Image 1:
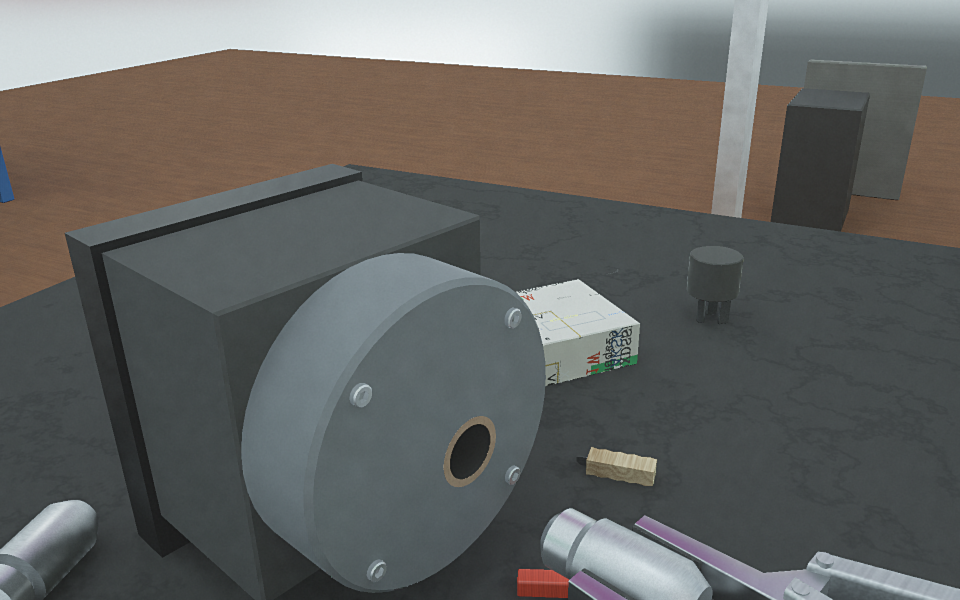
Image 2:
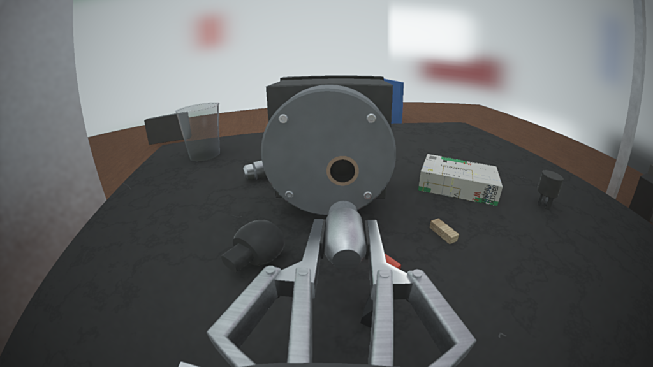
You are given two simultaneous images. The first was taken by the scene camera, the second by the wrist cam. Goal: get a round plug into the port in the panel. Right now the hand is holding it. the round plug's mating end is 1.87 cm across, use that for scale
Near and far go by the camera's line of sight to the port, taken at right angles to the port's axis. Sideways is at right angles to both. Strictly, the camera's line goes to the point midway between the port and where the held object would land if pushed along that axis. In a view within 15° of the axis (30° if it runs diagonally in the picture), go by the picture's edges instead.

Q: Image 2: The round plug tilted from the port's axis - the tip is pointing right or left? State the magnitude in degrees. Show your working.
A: Tip at [342, 211]
30 mm back along its center line: [345, 238]
If it were straight, that would be at [342, 238]
The difference has a component of 2.1 px right
At about 1.77 px/mm, that's 2.1 / 1.77 = 1.2 mm
Its tail end leans asin(1.2 / 30) = 2° that way, so its tip points left
Answer: Left, 2 degrees
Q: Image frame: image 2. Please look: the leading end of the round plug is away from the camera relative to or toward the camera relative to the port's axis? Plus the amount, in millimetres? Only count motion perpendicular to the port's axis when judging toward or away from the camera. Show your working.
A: Image 2: tip at [342, 211], port at [342, 171]
Image 1: tip at [553, 533], port at [470, 451]
Let g be the gap along the axis, d the offset away from image 2's camera, and s the offset to the right in image 2
s ≈ 0.1 mm
In image 2 it looks 26.2 mm out along the axis: 0.4 g + 0.92 d = 26.2
In image 1 it looks 33.4 mm out along the axis: 0.82 g + 0.41 d + 0.4 s = 33.4
Solving: g = 33.8 mm, d = 13.8 mm
Answer: Away, 13.8 mm
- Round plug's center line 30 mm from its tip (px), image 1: [640, 580]
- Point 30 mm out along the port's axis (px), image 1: [543, 491]
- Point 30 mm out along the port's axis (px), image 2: [342, 189]
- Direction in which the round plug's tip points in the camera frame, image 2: [0.01, -0.44, 0.90]
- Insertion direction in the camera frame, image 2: [0.05, -0.44, 0.90]
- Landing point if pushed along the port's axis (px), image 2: [342, 188]
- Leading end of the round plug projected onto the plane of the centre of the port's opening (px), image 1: [471, 487]
